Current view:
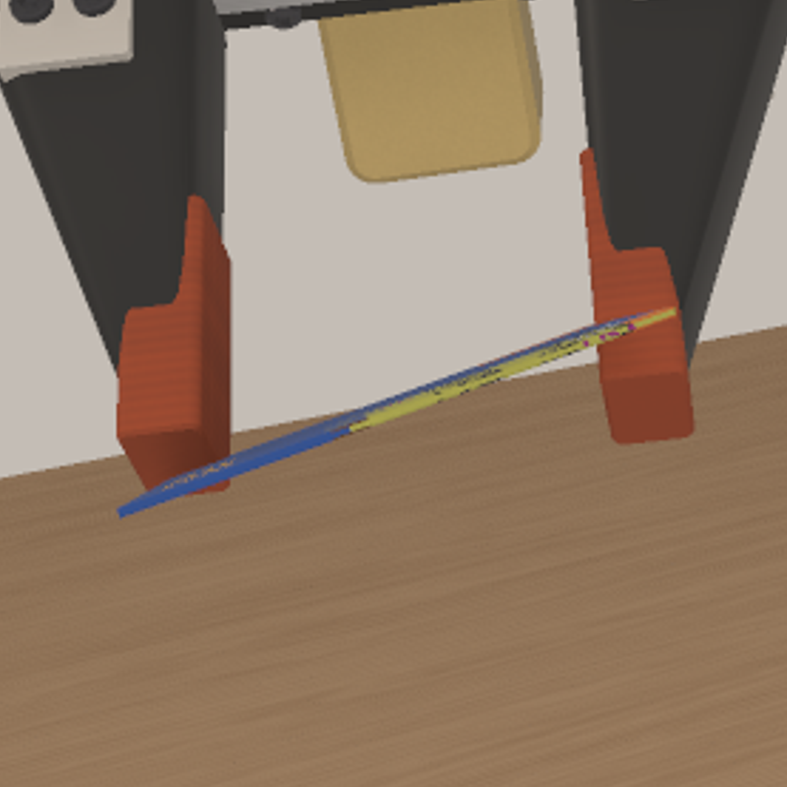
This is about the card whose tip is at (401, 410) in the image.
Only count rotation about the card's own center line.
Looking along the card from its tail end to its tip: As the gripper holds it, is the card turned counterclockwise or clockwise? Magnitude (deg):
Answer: clockwise, 13 deg

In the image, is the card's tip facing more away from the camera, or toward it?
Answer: toward

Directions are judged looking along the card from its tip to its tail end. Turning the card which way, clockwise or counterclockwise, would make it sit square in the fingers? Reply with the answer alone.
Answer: clockwise

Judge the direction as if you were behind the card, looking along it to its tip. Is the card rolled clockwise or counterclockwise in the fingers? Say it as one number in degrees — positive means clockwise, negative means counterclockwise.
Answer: 13

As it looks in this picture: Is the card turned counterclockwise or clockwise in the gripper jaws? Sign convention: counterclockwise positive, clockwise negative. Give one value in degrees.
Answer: 13
